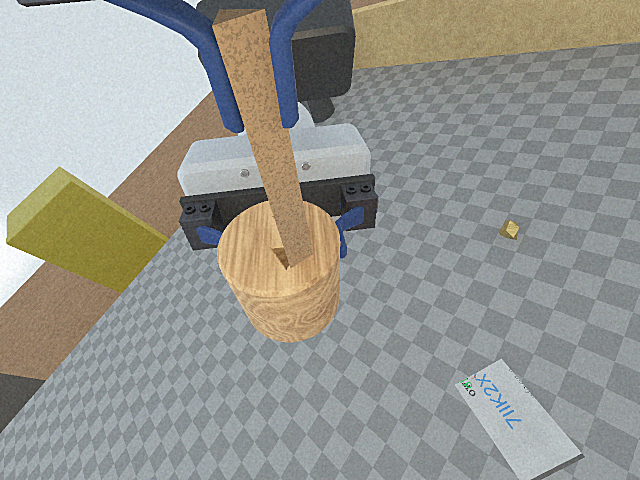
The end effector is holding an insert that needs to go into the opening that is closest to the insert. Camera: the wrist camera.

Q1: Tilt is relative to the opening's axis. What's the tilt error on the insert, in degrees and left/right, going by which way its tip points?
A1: 3° right
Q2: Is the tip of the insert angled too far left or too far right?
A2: Too far right
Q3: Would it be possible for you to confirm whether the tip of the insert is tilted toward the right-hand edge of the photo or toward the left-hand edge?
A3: It is tilted toward the right-hand edge.
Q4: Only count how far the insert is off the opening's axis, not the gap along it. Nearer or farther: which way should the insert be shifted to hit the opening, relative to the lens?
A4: Farther
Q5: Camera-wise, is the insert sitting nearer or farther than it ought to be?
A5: nearer
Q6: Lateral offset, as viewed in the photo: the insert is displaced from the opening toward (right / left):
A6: Right
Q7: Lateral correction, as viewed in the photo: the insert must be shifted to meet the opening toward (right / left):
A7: Left
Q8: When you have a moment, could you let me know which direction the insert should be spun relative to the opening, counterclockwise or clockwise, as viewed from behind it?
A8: Counterclockwise
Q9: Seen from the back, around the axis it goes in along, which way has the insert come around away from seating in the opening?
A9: Clockwise
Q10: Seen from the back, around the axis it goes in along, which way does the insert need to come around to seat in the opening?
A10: Counterclockwise
